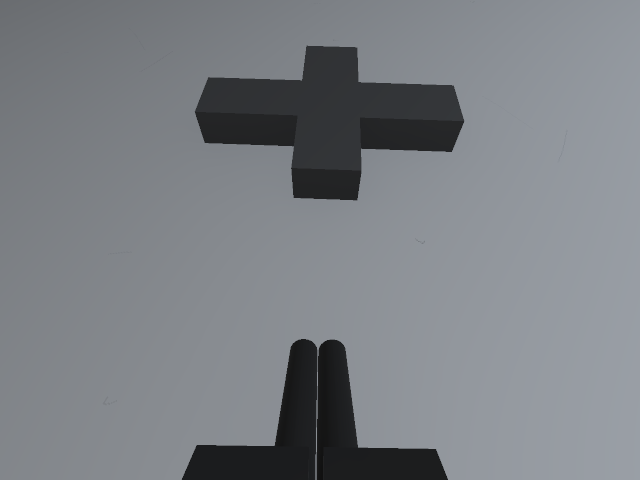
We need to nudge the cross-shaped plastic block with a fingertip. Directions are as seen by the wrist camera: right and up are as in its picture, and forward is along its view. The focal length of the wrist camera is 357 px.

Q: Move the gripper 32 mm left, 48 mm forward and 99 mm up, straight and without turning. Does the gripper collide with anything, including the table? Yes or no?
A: No

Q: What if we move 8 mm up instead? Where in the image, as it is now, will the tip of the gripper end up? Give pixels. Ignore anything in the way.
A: [317, 335]

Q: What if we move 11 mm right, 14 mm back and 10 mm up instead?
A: [362, 340]

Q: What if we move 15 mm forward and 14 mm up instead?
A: [318, 303]
